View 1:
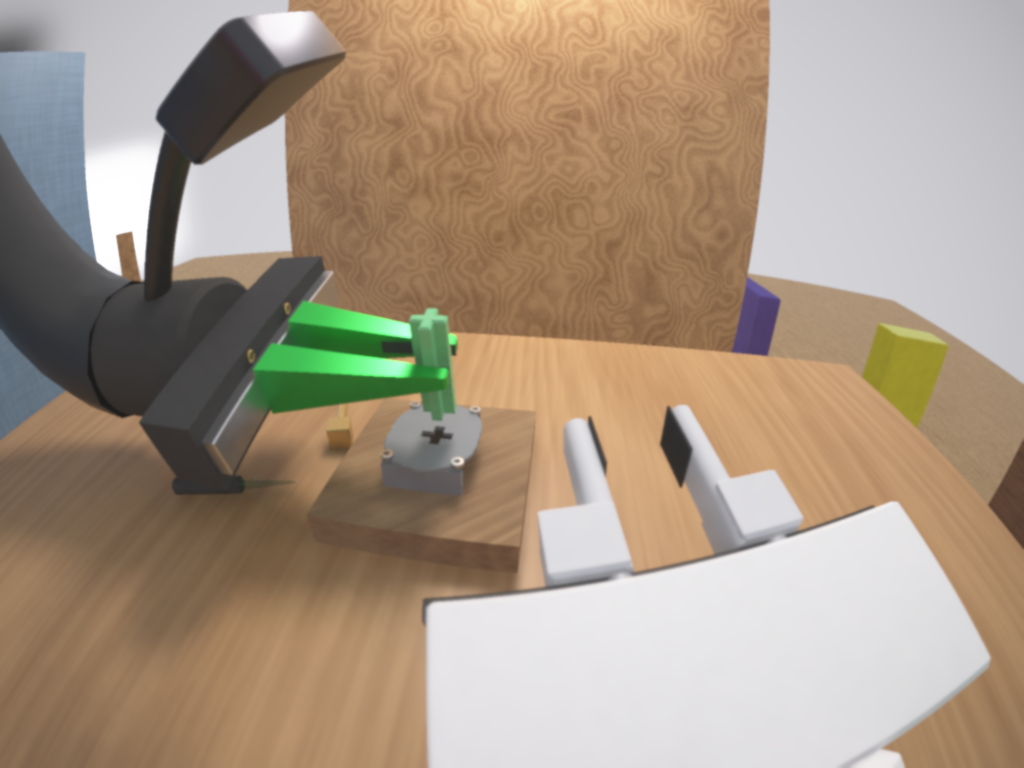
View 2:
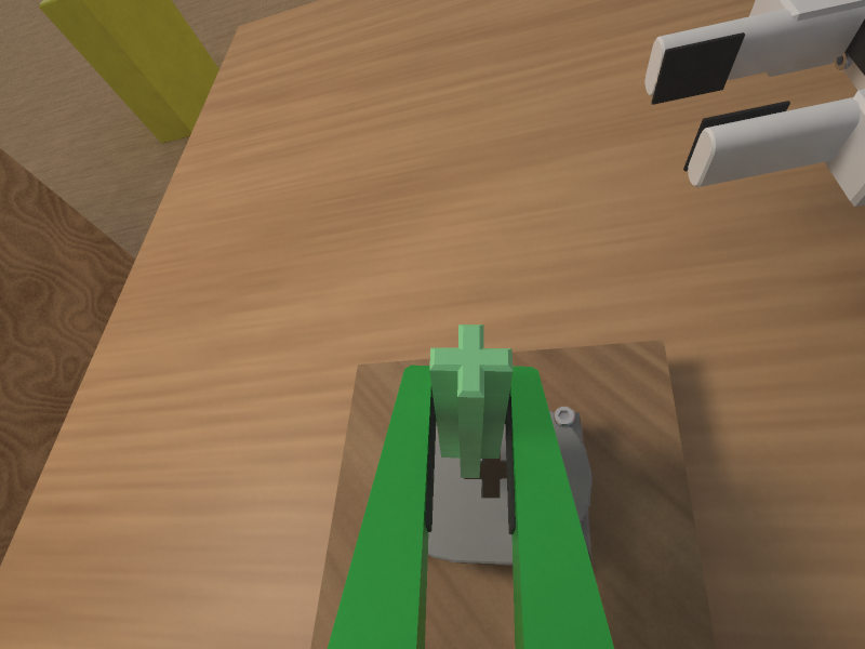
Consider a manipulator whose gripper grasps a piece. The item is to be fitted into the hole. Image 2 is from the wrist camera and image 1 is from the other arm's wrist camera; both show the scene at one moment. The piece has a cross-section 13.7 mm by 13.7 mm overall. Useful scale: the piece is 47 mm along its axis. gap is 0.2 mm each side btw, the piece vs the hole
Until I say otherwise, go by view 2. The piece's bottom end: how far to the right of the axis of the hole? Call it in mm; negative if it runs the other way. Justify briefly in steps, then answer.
Tip at (470,450), hole at (491,469)
Gap along the axis ≈ 10.9 mm
Pushed straight in, it lands at (480,464)
Its miss has a component of 10.2 px left
Scale that way ≈ 3.84 px/mm
Offset = 10.2 / 3.84 = 2.7 mm
Answer: -2.7
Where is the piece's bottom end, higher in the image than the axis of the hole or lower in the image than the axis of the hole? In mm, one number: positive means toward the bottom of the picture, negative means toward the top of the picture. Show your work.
Tip at (470,450), hole at (491,469)
Gap along the axis ≈ 10.9 mm
Pushed straight in, it lands at (480,464)
Its miss has a component of 6.4 px toward the top of the picture
Scale that way ≈ 3.86 px/mm
Offset = 6.4 / 3.86 = 1.7 mm
Answer: -1.7
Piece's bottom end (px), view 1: (440,410)
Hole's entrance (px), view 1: (436,434)
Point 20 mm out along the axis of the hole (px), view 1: (434,394)
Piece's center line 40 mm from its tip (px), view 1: (430,334)
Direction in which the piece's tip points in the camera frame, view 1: [-0.01, 0.75, 0.67]
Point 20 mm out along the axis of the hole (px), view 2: (471,443)
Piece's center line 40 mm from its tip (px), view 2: (470,377)
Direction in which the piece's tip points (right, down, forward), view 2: [0.06, 0.52, 0.85]
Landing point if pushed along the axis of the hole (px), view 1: (441,431)
